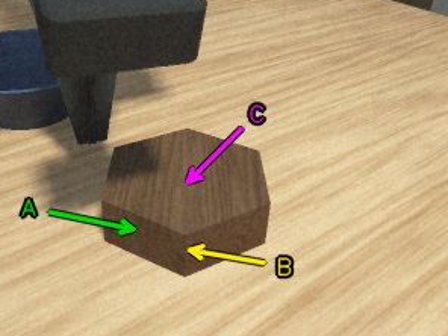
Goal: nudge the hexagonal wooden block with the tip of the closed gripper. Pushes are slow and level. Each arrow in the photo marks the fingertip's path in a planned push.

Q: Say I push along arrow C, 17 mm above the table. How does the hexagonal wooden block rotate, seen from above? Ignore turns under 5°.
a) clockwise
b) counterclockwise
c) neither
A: c
